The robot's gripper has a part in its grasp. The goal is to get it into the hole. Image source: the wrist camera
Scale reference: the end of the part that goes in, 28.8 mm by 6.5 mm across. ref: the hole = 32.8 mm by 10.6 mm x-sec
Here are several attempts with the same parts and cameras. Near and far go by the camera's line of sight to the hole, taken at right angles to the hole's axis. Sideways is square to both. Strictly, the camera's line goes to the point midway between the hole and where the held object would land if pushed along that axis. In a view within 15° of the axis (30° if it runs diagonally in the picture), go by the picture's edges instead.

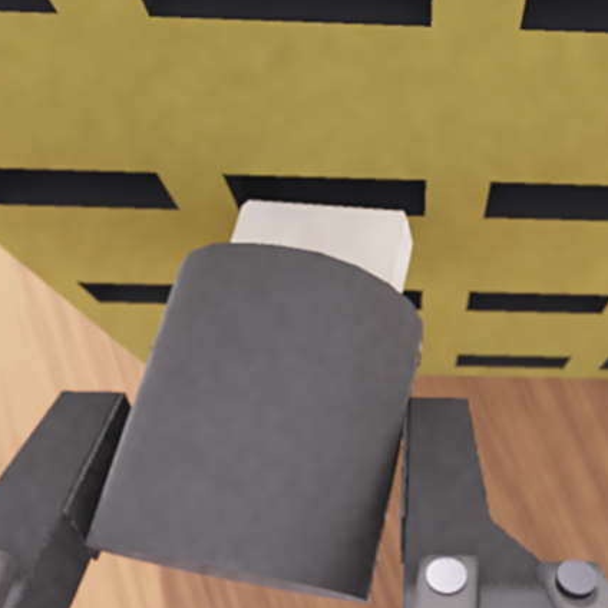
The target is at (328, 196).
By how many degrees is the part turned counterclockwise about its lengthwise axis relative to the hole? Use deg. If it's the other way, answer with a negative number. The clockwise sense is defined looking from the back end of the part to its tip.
9
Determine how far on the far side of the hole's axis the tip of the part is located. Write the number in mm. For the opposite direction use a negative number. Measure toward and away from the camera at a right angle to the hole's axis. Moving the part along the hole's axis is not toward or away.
2.4
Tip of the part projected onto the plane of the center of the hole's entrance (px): (330, 204)

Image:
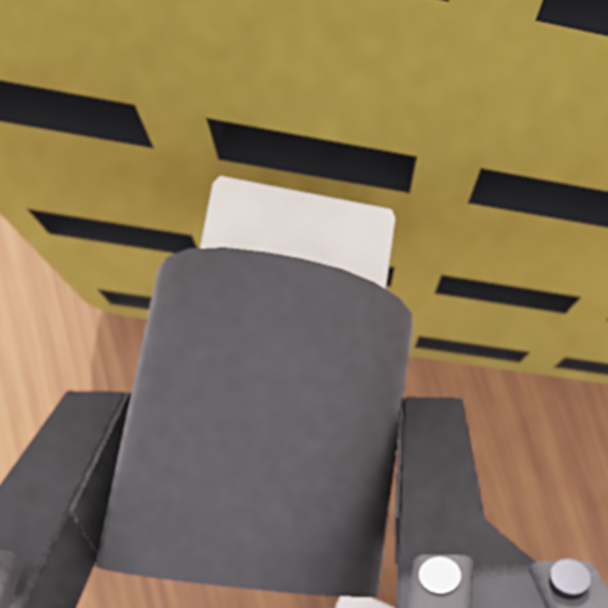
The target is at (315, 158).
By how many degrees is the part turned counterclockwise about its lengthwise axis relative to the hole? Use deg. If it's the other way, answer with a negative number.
0
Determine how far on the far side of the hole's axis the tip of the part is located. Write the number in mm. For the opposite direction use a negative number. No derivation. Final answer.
2.3
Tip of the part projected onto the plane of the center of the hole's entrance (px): (313, 166)

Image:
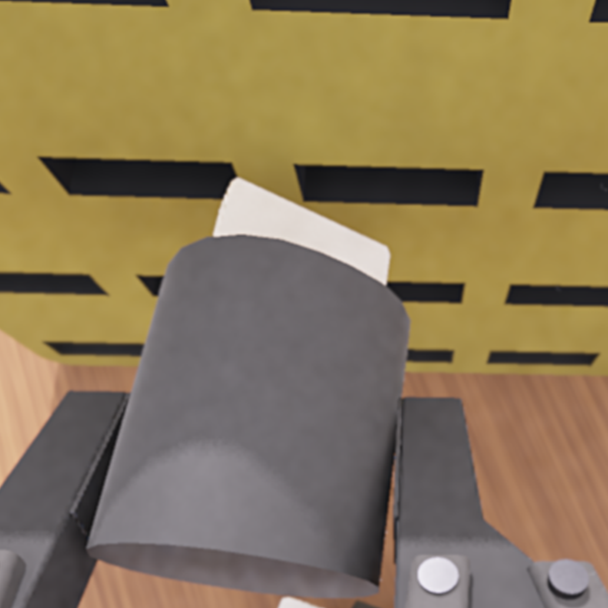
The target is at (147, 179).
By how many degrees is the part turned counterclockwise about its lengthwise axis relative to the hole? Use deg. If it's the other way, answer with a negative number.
-30
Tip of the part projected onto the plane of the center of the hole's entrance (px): (312, 183)

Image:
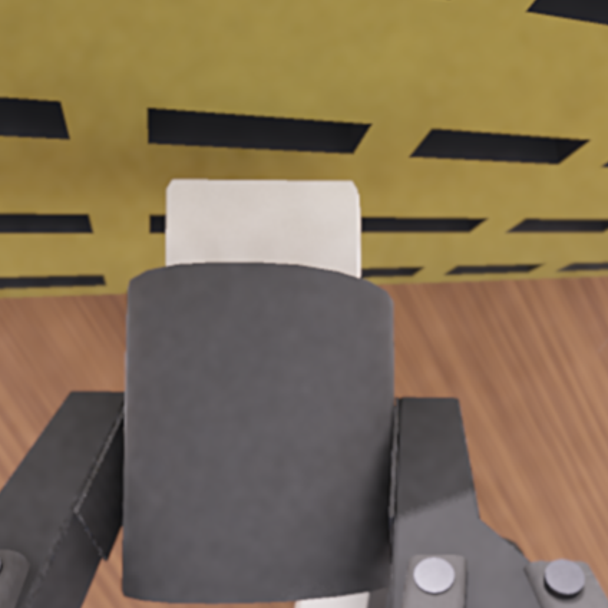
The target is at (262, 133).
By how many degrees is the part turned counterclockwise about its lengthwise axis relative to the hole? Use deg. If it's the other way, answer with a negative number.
21
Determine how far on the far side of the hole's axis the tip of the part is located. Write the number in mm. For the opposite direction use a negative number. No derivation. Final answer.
2.3
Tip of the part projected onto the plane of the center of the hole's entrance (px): (259, 140)

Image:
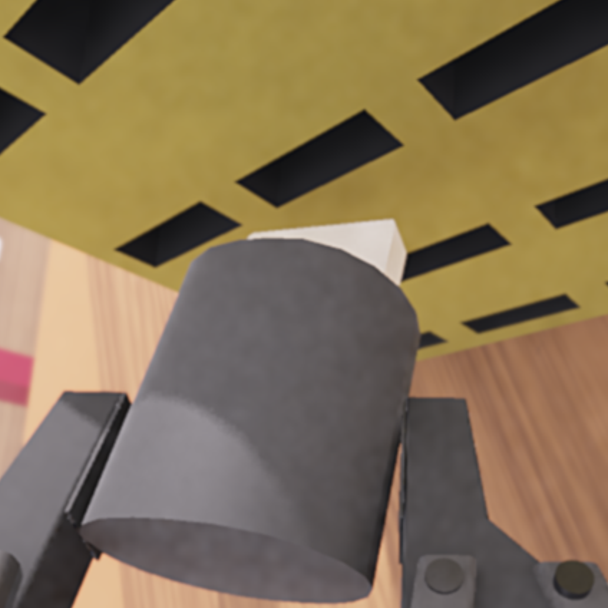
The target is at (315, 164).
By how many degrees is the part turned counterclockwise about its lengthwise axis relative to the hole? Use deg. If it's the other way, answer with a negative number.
-20
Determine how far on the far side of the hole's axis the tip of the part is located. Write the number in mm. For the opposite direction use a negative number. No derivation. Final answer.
2.6
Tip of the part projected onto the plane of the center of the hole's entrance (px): (330, 175)

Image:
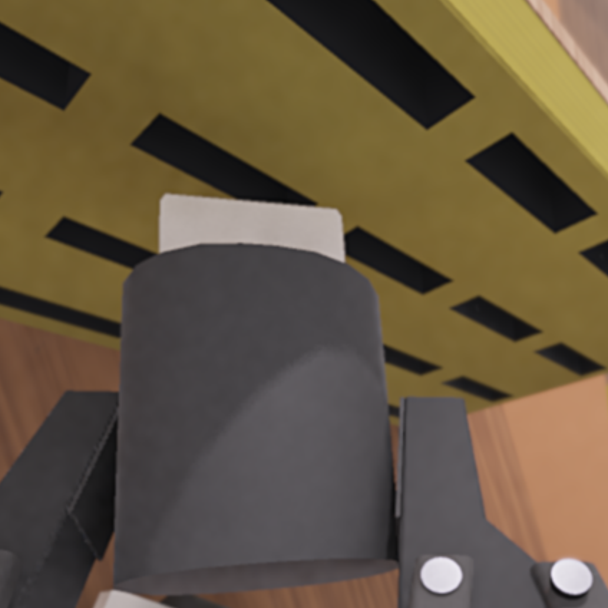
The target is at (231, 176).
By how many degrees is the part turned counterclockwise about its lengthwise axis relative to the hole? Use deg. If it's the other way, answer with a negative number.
33
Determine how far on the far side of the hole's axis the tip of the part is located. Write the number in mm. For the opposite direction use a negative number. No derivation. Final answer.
-7.8
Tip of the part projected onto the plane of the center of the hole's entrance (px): (255, 151)

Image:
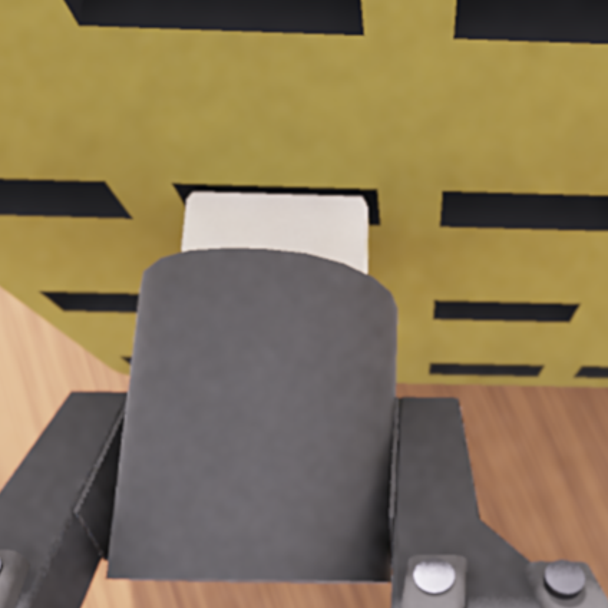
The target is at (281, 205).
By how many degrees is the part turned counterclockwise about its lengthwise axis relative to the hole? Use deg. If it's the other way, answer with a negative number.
0
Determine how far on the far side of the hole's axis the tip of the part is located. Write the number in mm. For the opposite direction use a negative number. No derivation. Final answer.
0.0
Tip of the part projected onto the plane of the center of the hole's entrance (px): (281, 205)
